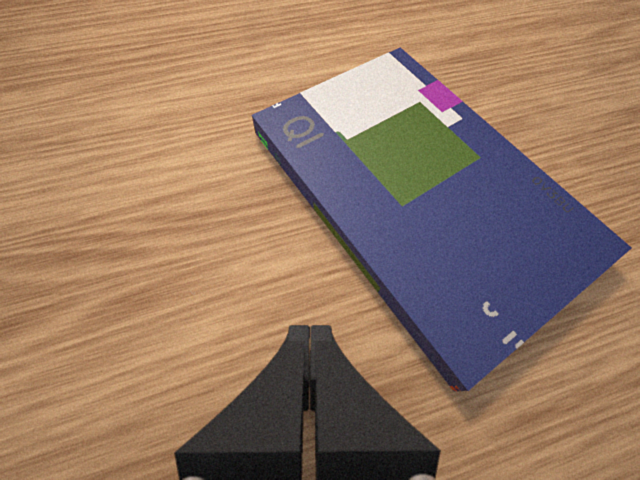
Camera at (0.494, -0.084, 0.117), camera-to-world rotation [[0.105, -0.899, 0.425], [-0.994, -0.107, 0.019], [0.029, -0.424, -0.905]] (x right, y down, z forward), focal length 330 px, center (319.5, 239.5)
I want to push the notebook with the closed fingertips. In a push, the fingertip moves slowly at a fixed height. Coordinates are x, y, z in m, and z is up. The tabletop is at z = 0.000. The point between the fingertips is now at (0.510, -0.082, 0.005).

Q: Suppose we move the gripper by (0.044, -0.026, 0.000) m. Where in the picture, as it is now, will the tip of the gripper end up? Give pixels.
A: (390, 229)

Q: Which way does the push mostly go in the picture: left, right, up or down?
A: up

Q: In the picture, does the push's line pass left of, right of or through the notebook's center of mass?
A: Through it

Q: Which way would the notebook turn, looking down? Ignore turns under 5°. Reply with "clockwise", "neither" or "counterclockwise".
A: neither

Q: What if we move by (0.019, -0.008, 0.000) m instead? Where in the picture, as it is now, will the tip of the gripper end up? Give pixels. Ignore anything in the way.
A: (340, 285)

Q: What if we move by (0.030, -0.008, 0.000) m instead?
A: (341, 257)

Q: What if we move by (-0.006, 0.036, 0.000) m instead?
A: (196, 347)
